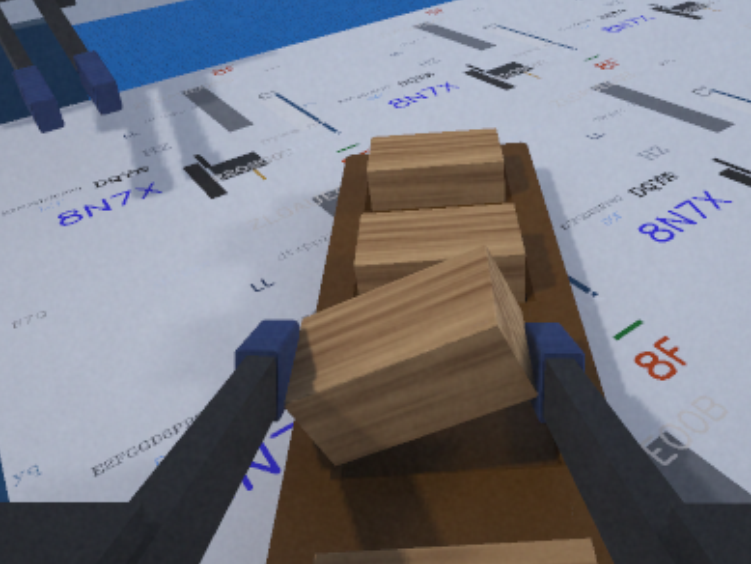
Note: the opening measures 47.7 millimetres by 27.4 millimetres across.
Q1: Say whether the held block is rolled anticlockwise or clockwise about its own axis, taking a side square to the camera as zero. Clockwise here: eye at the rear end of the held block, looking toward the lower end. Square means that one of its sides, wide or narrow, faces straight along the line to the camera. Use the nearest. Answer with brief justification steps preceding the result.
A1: Across its lower end, its midline runs from (342, 418) to (529, 351)
Square to the camera, that would run from (345, 449) to (516, 325)
So it's rolled about 24° clockwise
Answer: clockwise

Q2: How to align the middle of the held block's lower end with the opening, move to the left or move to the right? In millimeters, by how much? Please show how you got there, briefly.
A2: Lower end at (432, 386), opening at (448, 414)
Gap along the axis ≈ 9.7 mm
Pushed straight in, it lands at (435, 415)
Its miss has a component of 12.5 px to the left
Scale that way ≈ 4.33 px/mm
Offset = 12.5 / 4.33 = 2.9 mm
Answer: right, 2.9 mm

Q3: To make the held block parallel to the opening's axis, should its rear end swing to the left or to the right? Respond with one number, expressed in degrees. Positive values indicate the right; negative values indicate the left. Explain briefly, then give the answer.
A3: Lower end at (432, 386)
20 mm back along its center line: (390, 325)
If it were straight, that would be at (426, 317)
The difference has a component of 35.9 px to the left
At about 4.81 px/mm, that's 35.9 / 4.81 = 7.5 mm
Its rear end leans asin(7.5 / 20) = 22° that way, so its lower end points to the right
Answer: +22

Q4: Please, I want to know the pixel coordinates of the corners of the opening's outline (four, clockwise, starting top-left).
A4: (350, 377), (542, 365), (562, 458), (339, 471)

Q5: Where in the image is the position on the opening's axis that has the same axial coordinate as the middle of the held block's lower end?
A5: (445, 385)

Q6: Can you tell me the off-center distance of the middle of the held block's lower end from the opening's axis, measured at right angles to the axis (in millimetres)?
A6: 2.9 mm
